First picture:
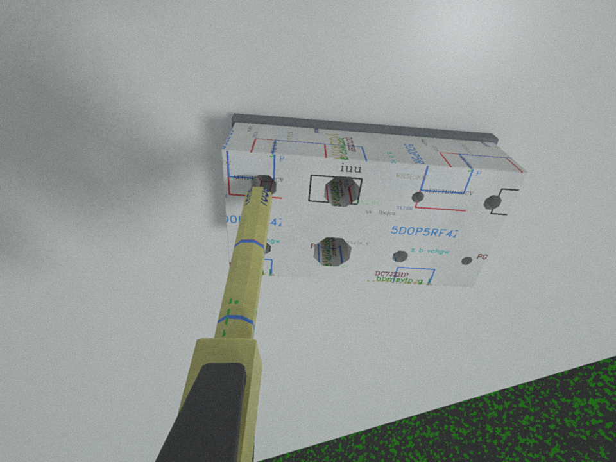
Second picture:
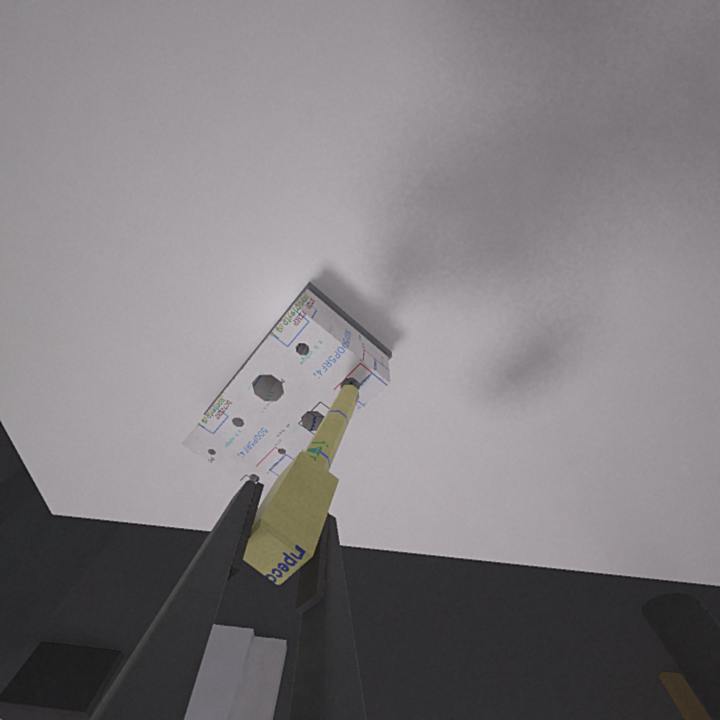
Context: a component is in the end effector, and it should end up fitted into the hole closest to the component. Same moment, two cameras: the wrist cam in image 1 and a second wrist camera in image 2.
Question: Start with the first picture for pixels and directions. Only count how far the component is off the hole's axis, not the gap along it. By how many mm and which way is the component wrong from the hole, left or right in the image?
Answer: 0.8 mm left

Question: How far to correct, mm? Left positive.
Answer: -0.8 mm

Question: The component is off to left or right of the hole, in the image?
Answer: Left

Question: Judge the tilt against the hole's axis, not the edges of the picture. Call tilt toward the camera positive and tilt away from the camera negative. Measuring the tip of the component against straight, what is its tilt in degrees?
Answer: +10.3°
